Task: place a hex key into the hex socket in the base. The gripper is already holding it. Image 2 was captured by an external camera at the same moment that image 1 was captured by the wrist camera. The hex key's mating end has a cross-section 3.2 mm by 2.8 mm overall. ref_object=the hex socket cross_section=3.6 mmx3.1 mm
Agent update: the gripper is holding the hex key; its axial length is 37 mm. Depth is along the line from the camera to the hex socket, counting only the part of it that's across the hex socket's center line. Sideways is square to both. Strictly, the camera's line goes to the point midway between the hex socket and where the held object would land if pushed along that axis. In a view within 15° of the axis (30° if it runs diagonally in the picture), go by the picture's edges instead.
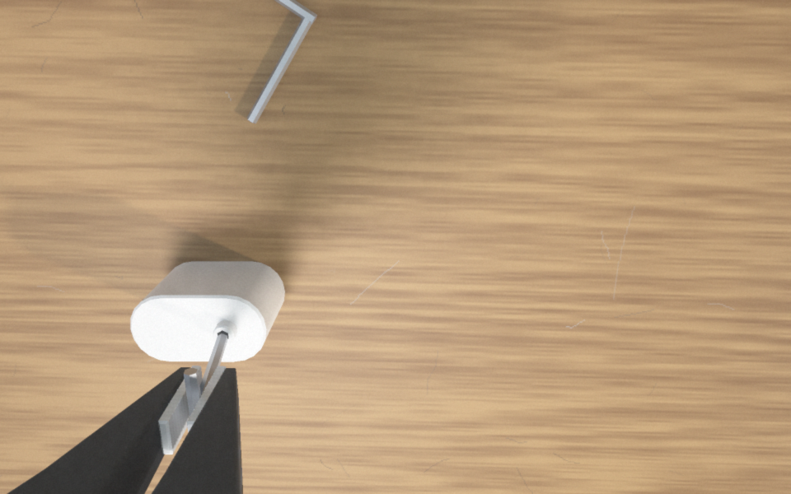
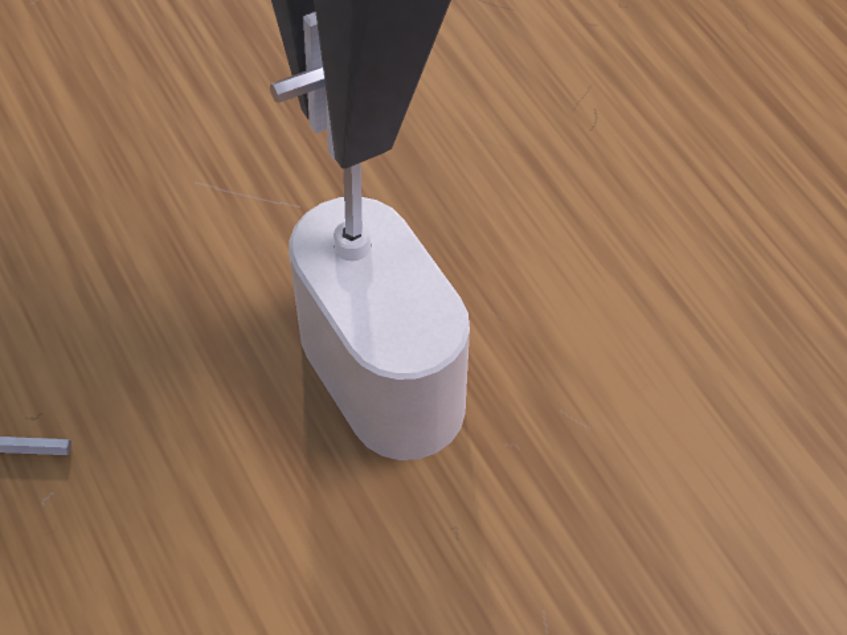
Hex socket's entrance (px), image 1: [222, 336]
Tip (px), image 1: [222, 337]
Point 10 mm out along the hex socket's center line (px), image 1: [212, 352]
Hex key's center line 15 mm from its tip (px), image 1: [212, 367]
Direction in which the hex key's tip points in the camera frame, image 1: [-0.07, -0.39, 0.92]
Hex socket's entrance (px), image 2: [351, 232]
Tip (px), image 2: [354, 230]
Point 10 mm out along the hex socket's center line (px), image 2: [349, 196]
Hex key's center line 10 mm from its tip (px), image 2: [352, 188]
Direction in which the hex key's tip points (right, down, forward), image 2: [-0.02, 0.64, 0.76]
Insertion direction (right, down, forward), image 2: [0.00, 0.54, 0.84]
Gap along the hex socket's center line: 0.3 mm
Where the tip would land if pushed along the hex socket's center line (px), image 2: [354, 231]
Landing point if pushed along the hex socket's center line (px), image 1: [223, 337]
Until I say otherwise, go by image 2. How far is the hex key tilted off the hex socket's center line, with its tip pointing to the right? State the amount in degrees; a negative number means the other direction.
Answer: -1
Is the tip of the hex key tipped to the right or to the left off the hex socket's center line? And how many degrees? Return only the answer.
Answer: Left, 1 degree
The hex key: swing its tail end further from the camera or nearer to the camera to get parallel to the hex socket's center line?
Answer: Nearer
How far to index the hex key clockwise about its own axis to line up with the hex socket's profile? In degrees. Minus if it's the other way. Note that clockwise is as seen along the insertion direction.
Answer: -1
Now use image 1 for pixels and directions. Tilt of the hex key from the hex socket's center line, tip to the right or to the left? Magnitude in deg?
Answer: Left, 7 degrees
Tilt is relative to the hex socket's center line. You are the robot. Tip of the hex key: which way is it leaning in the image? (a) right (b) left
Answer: b
